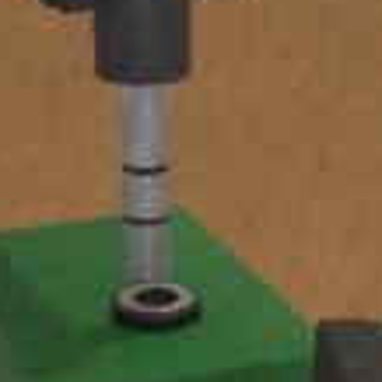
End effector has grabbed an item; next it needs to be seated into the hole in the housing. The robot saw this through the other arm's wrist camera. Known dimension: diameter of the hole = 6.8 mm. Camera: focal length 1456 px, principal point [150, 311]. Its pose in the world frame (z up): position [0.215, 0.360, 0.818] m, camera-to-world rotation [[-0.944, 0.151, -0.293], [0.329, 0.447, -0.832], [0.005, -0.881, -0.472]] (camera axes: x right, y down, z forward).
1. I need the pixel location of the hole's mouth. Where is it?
[156, 297]
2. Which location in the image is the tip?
[147, 277]
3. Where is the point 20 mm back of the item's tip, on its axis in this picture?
[144, 143]
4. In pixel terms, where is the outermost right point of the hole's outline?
[179, 296]
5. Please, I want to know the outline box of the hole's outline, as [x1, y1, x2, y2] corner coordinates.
[133, 288, 179, 306]
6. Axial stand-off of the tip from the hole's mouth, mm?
4 mm
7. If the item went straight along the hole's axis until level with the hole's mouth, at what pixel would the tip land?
[148, 305]
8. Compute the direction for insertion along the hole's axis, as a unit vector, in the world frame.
[0.00, 0.07, -1.00]
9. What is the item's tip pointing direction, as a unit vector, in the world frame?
[0.00, 0.07, -1.00]
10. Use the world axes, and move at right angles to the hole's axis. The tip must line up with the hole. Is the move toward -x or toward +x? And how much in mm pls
2 mm -x
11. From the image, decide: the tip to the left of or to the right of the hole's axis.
Left
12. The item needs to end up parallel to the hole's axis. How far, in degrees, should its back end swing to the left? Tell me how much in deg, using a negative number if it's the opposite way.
0.0
